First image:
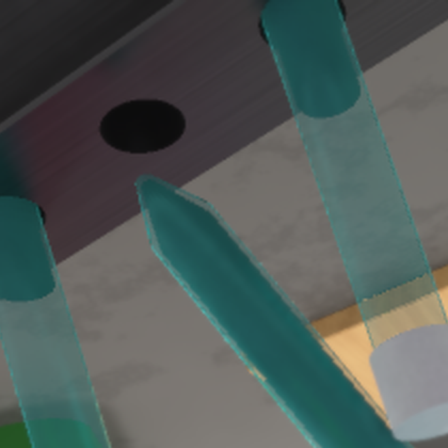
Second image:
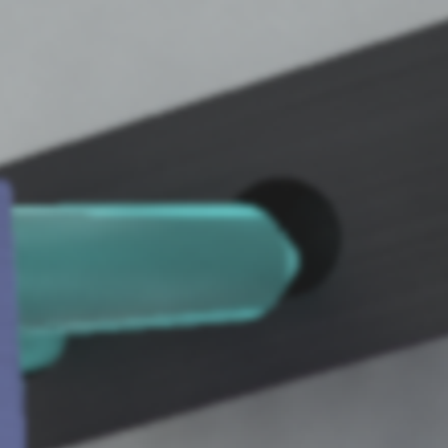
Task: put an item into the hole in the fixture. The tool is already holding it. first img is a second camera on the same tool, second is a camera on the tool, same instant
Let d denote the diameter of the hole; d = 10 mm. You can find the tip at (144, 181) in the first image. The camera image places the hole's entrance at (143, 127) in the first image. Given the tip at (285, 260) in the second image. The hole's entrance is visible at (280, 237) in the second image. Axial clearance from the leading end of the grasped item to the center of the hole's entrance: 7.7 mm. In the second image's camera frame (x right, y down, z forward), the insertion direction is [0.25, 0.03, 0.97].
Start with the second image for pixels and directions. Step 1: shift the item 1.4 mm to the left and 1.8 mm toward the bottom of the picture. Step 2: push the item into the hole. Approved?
Not yet. That move goes the wrong way. Swing the item's tail end 20° to the right, pivoting on its tip. Move the item 1.4 mm to the left and 1.8 mm toward the top of the picture. Then push it straight in.
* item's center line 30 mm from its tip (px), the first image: (299, 369)
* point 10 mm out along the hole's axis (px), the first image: (167, 202)
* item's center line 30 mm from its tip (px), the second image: (81, 268)
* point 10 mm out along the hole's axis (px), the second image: (264, 237)
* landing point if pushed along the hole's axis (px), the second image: (297, 260)
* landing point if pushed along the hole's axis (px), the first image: (125, 122)
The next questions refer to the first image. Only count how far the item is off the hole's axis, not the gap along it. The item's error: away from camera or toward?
Toward the camera.
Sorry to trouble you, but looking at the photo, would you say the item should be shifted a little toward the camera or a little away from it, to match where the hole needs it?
away
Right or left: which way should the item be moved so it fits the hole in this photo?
right
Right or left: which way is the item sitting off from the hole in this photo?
left
